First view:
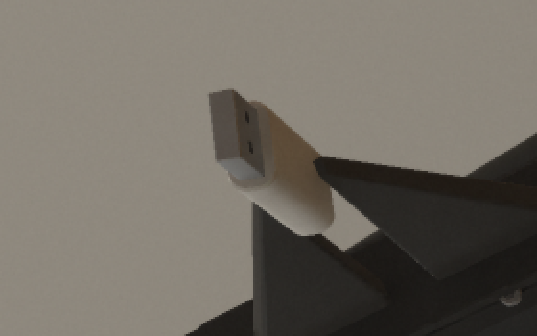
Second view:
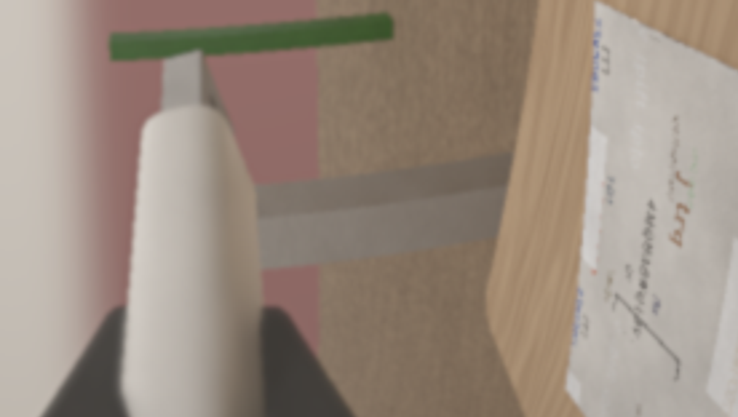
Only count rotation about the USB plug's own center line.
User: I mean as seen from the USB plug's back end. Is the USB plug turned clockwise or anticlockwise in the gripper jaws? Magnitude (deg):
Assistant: 18° anticlockwise

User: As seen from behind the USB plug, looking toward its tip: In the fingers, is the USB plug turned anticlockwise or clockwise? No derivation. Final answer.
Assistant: anticlockwise

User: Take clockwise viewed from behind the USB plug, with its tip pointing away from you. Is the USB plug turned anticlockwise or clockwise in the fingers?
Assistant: anticlockwise
